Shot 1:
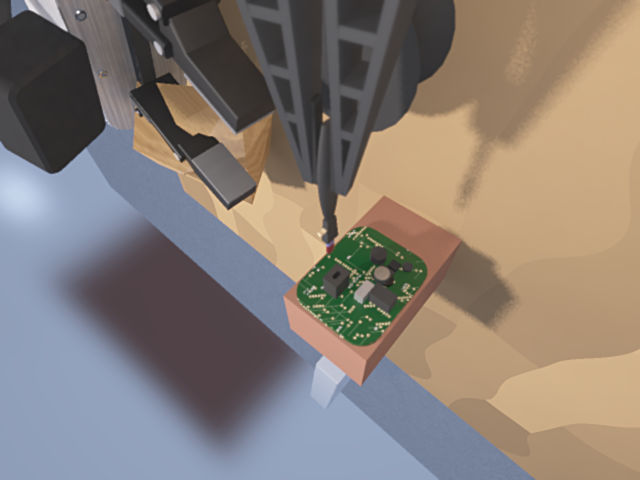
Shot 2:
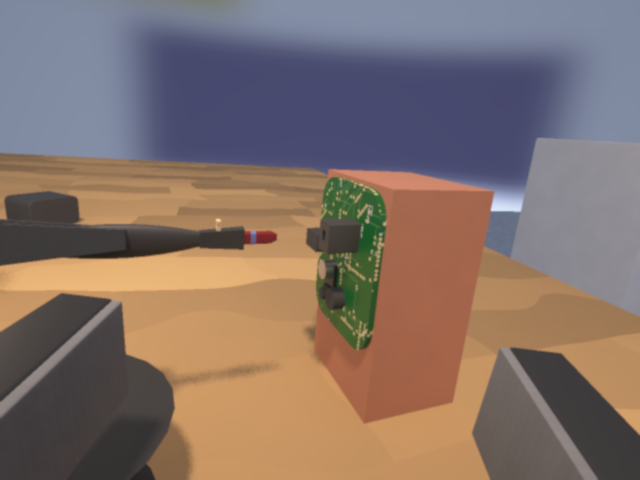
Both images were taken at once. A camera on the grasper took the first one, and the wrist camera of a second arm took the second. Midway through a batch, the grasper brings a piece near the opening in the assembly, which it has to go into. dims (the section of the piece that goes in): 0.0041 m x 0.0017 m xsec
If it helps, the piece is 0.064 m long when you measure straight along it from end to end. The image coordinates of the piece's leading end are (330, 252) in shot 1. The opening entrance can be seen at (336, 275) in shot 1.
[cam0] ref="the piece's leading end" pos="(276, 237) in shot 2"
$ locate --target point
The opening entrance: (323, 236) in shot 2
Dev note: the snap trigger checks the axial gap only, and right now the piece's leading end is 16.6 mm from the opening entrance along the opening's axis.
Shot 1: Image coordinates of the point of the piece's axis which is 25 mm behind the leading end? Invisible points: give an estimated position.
(329, 213)
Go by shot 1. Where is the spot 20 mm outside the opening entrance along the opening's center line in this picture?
(336, 249)
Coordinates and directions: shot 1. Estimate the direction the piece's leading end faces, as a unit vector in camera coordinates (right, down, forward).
[0.03, 0.57, 0.82]
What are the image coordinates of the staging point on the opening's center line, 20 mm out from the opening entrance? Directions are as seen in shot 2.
(263, 238)
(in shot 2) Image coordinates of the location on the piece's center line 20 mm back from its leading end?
(208, 238)
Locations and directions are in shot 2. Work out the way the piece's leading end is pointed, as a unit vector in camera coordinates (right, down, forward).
[0.93, -0.03, 0.38]
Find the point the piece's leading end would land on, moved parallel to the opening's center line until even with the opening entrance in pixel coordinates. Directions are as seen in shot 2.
(327, 235)
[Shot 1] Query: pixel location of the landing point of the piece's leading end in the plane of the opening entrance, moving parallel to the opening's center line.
(330, 273)
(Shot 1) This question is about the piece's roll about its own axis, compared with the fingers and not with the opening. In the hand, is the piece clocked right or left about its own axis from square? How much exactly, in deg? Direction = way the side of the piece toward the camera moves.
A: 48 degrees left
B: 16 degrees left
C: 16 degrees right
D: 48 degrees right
B
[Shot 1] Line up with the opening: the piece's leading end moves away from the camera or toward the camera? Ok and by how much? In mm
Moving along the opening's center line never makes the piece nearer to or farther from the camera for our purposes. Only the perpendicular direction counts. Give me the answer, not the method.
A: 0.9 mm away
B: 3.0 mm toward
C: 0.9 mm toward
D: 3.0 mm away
C
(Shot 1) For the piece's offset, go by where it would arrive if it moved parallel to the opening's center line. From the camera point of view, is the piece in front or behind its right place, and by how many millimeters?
Behind, 0.9 mm
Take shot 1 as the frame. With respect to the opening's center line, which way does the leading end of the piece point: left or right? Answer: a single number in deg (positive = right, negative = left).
0
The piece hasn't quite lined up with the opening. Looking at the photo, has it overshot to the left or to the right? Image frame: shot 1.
It has overshot to the left.
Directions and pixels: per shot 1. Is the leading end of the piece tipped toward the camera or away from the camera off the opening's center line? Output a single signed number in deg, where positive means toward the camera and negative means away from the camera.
0
